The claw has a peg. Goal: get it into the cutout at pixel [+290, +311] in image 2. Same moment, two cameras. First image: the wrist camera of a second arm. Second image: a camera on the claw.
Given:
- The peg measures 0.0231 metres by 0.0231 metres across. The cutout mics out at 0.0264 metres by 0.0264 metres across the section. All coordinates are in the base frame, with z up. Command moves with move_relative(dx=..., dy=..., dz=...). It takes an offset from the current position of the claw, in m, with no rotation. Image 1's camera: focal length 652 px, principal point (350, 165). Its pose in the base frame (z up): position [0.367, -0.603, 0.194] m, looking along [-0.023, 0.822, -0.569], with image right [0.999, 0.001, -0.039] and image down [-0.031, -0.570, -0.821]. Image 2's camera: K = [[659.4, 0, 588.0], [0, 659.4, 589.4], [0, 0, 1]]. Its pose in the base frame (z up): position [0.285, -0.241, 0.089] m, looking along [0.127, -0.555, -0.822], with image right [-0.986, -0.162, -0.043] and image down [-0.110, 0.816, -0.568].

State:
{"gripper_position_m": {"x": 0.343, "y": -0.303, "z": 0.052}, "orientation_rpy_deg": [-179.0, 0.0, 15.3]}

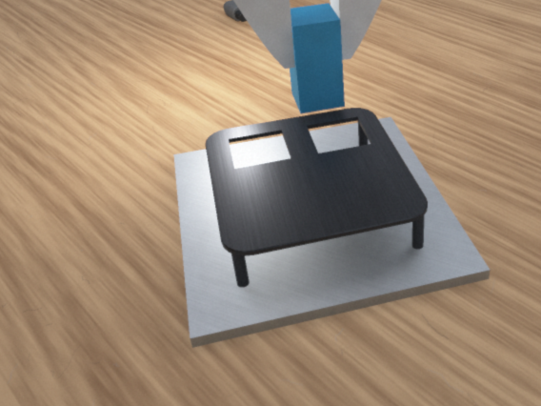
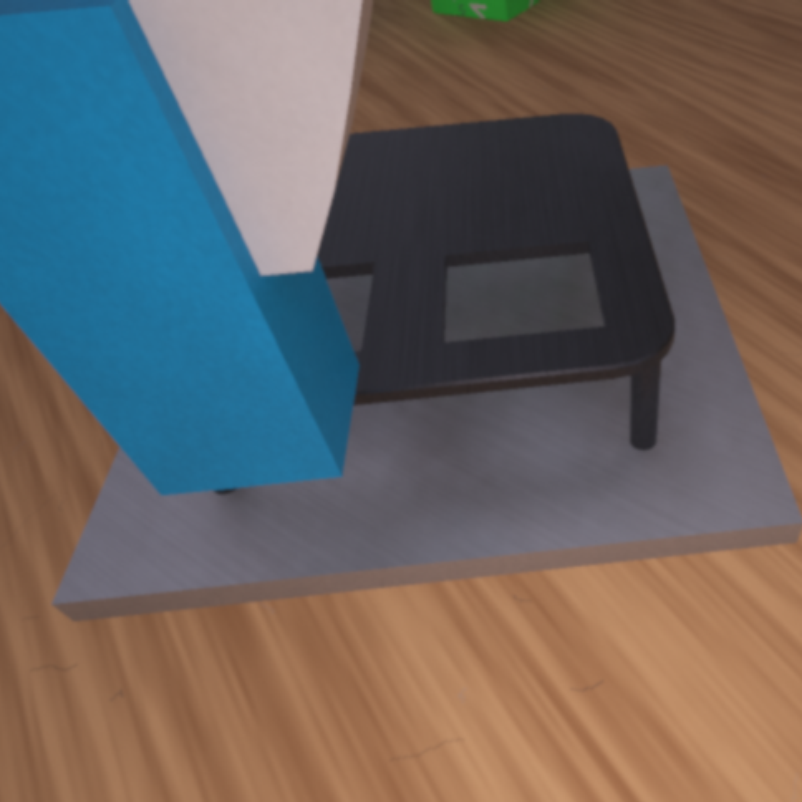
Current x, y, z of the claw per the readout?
{"x": 0.343, "y": -0.303, "z": 0.052}
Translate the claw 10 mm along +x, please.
move_relative(dx=0.010, dy=0.000, dz=0.000)
